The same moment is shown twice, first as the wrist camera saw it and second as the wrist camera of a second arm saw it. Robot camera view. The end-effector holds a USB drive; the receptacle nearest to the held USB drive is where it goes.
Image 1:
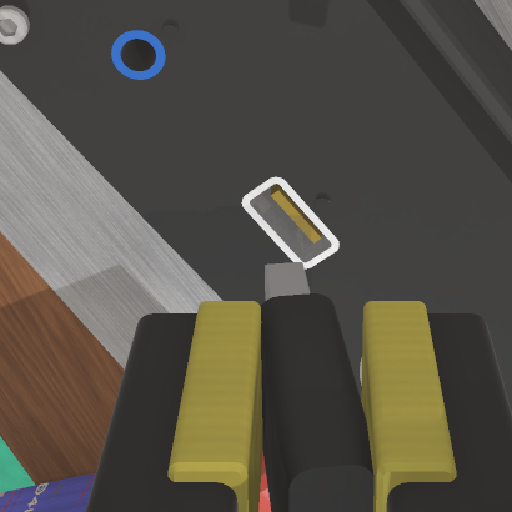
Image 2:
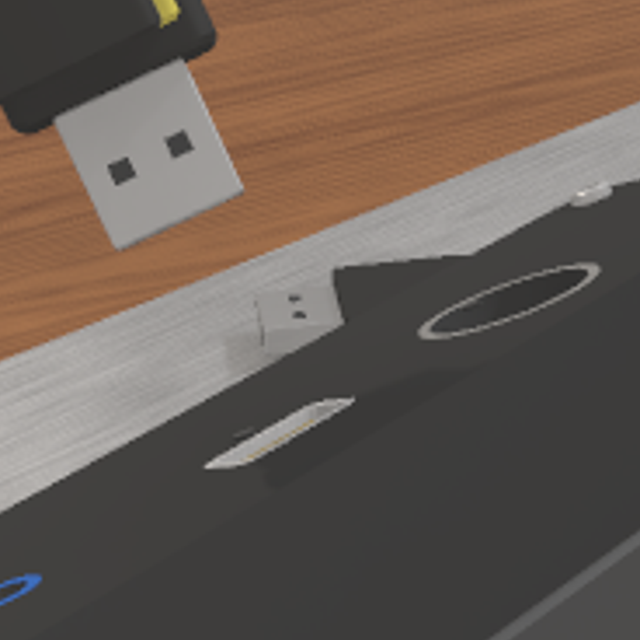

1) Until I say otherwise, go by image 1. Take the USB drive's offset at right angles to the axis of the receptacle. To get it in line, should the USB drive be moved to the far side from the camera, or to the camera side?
To the far side from the camera, 1 mm.
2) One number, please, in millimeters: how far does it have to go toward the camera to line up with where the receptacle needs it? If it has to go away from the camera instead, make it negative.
-1 mm
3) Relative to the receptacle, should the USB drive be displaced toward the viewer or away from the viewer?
Away from the viewer
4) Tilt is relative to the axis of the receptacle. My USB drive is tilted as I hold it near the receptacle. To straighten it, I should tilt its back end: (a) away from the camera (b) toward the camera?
a
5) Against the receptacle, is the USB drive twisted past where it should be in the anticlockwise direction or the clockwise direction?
clockwise
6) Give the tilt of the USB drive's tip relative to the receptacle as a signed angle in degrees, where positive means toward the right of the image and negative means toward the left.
-7°
